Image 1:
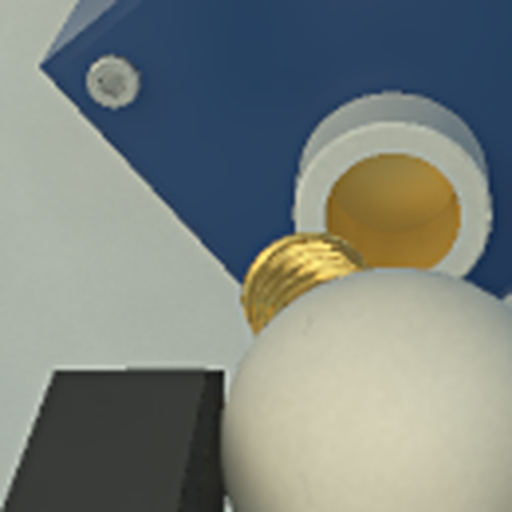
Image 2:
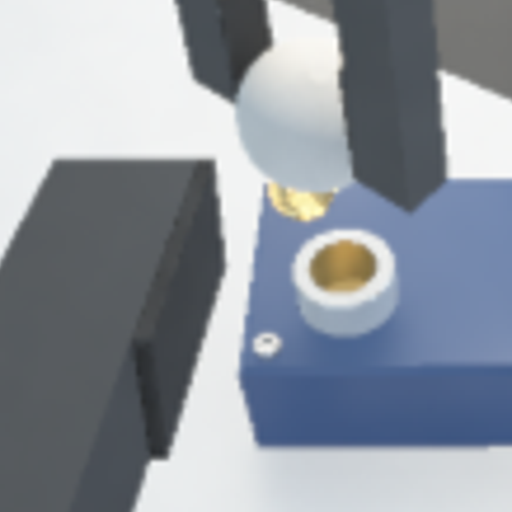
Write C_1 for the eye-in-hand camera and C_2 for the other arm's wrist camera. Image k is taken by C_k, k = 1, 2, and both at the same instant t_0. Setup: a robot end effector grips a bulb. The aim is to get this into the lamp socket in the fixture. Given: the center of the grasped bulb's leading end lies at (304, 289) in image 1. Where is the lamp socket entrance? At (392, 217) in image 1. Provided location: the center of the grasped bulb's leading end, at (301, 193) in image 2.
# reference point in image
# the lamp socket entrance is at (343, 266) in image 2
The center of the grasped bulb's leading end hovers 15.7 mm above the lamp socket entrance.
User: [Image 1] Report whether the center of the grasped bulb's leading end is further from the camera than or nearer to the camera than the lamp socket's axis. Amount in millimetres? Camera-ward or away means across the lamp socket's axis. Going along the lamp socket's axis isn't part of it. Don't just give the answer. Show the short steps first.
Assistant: Image 1: leading end at (304, 289), lamp socket at (392, 217)
Image 2: leading end at (301, 193), lamp socket at (343, 266)
Let g be the gap along the axis, d the offset away from image 1's camera, and s the offset to the right in image 1
s ≈ -7.8 mm
In image 1 it looks 6.4 mm out along the axis: 0.38 g + 0.92 d + 0.06 s = 6.4
In image 2 it looks 14.6 mm out along the axis: 0.64 g - 0.45 d - 0.62 s = 14.6
Solving: g = 15.9 mm, d = 0.9 mm
So: 0.9 mm further

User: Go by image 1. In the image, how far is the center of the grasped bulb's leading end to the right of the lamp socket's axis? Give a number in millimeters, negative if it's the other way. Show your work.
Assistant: Leading end at (304, 289), lamp socket at (392, 217)
Gap along the axis ≈ 15.7 mm
Pushed straight in, it lands at (311, 221)
Its miss has a component of 80.5 px to the left
Scale that way ≈ 10.33 px/mm
Offset = 80.5 / 10.33 = 7.8 mm
So: -7.8

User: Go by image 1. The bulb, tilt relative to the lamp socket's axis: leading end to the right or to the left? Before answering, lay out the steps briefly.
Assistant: Leading end at (304, 289)
30 mm back along its center line: (407, 461)
If it were straight, that would be at (286, 460)
The difference has a component of 121.4 px to the right
At about 13.55 px/mm, that's 121.4 / 13.55 = 9.0 mm
Its back end leans asin(9.0 / 30) = 17° that way, so its leading end points to the left
So: left
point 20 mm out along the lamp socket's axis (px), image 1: (392, 305)
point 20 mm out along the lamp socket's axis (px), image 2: (331, 196)
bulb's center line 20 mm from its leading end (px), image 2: (310, 137)
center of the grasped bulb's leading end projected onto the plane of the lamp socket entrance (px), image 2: (311, 248)
